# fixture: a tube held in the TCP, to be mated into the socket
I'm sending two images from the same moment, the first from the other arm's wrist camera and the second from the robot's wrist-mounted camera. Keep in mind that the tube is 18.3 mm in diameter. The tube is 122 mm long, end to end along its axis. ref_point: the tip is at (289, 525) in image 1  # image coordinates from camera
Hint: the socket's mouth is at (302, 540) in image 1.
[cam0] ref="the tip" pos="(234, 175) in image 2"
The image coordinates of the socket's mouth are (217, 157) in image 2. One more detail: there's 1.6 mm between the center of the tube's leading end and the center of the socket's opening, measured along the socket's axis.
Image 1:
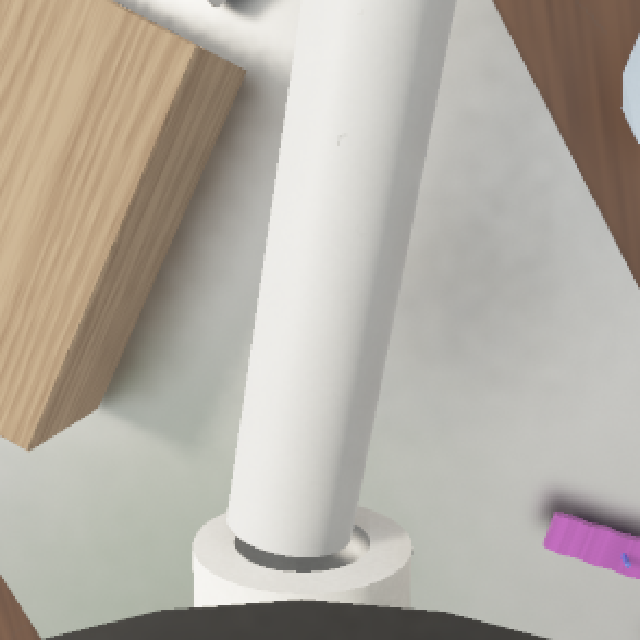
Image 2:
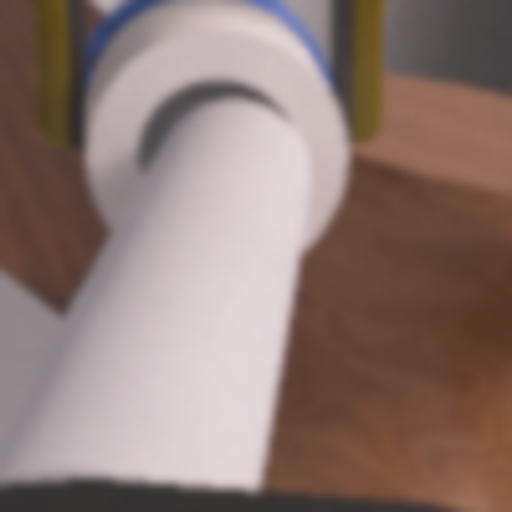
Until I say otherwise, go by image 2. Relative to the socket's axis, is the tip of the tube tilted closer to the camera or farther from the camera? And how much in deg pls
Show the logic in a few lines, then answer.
Tip at (234, 175)
50 mm back along its center line: (193, 288)
If it were straight, that would be at (275, 316)
The difference has a component of 45.8 px closer to the camera
At about 10.17 px/mm, that's 45.8 / 10.17 = 4.5 mm
Its tail end leans asin(4.5 / 50) = 5° that way, so its tip points farther from the camera
So: farther, 5°

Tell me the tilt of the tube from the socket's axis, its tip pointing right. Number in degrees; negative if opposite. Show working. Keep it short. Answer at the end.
Tip at (234, 175)
50 mm back along its center line: (193, 288)
If it were straight, that would be at (275, 316)
The difference has a component of 70.7 px left
At about 10.58 px/mm, that's 70.7 / 10.58 = 6.7 mm
Its tail end leans asin(6.7 / 50) = 8° that way, so its tip points right
So: 8

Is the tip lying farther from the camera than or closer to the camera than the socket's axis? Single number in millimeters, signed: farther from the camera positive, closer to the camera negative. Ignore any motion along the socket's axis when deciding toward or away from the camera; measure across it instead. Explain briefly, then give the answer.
Image 2: tip at (234, 175), socket at (217, 157)
Image 1: tip at (289, 525), socket at (302, 540)
Let g be the gap along the axis, d the offset away from image 2's camera, and s the offset to the right in image 2
s ≈ 1.4 mm
In image 2 it looks 2.5 mm out along the axis: 0.26 g + 0.96 d - 0.01 s = 2.5
In image 1 it looks 2.2 mm out along the axis: 0.91 g + 0.41 d - 0.11 s = 2.2
Solving: g = 1.6 mm, d = 2.2 mm
So: 2.2
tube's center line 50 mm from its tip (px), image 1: (349, 175)
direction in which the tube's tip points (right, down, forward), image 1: [-0.16, 0.94, 0.29]
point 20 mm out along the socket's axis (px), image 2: (229, 204)
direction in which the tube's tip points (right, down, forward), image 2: [0.17, -0.10, 0.98]
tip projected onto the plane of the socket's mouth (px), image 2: (233, 171)
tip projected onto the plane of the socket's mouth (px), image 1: (289, 535)
